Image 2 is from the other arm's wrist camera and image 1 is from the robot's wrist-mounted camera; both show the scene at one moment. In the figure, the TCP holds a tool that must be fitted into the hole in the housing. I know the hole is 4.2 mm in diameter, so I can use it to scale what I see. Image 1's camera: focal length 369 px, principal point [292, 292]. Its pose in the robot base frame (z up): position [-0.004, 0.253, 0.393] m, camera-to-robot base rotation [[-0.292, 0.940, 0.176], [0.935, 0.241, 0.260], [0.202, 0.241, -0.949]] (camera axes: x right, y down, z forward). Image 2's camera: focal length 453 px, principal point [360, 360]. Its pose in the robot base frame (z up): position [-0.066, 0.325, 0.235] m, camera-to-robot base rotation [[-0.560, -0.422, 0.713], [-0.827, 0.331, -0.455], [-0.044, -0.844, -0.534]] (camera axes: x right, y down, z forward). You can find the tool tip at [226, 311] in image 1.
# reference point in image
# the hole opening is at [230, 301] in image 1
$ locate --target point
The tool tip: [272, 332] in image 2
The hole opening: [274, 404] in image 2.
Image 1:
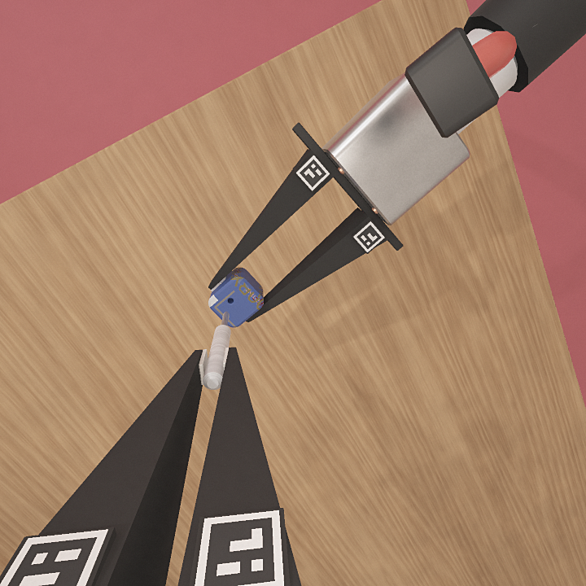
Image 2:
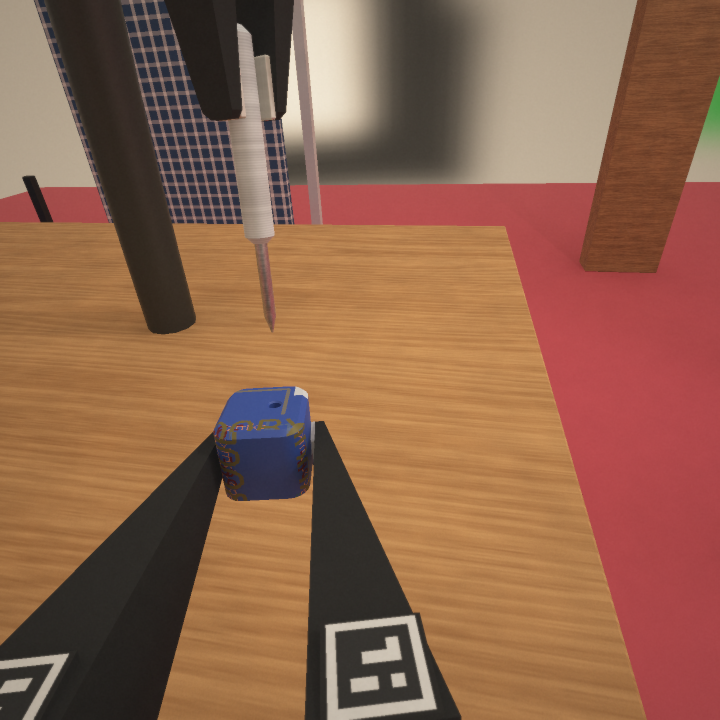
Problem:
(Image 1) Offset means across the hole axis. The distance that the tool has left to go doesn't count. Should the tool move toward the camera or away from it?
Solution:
away
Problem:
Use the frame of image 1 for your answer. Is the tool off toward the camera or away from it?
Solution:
toward
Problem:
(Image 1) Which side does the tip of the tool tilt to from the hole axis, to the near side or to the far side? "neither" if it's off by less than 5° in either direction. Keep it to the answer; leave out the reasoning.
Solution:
neither
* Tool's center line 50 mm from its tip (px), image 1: [219, 347]
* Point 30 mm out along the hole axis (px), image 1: [227, 317]
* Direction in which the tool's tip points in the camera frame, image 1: [-0.10, -0.32, 0.94]
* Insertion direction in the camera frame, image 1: [-0.10, -0.32, 0.94]
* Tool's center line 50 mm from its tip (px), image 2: [250, 167]
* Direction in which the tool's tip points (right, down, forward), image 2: [0.04, 0.91, 0.42]
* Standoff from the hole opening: 28.2 mm
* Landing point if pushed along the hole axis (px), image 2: [282, 406]
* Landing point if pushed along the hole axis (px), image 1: [229, 296]
